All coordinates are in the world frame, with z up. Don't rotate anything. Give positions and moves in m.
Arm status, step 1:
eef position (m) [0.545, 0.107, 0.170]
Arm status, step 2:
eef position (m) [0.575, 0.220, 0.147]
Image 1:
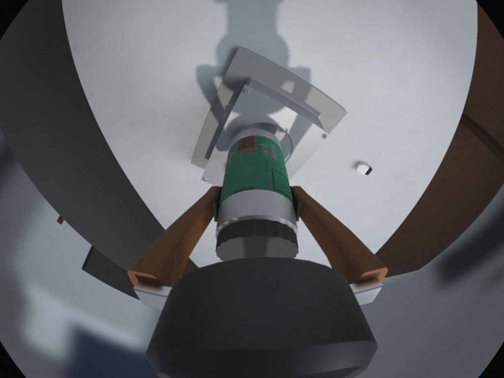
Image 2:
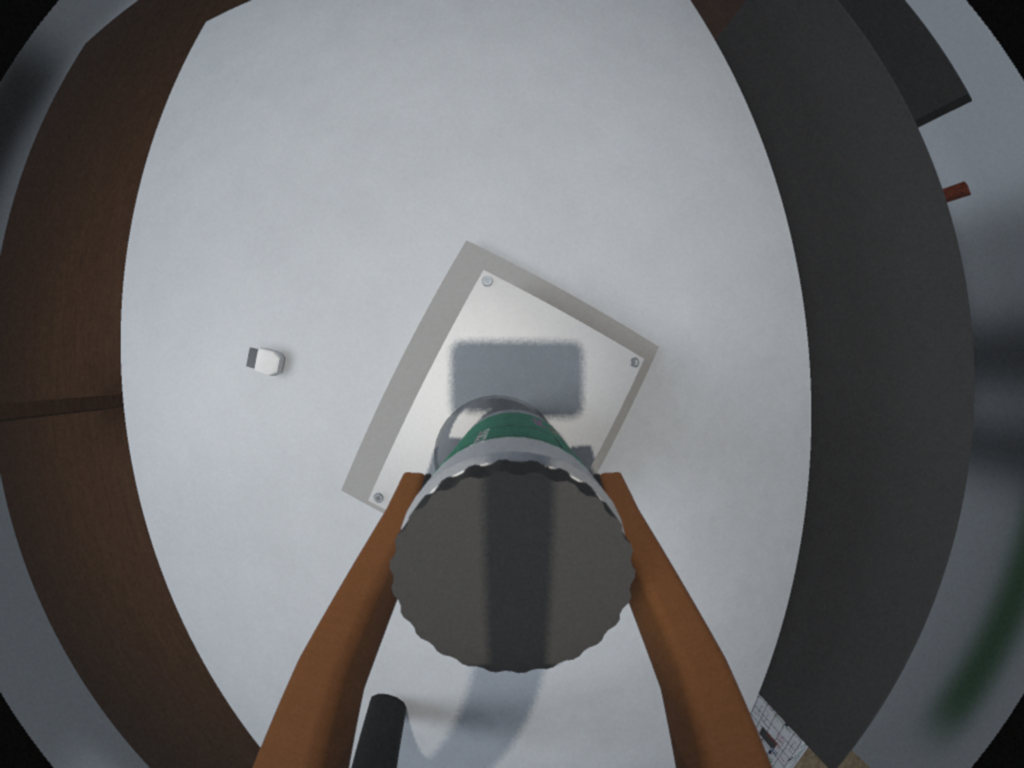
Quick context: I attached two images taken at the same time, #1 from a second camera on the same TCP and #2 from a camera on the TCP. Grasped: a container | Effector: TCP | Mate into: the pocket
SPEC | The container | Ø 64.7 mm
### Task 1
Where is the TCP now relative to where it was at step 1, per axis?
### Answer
[0.030, 0.113, -0.023]
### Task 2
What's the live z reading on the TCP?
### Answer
0.147
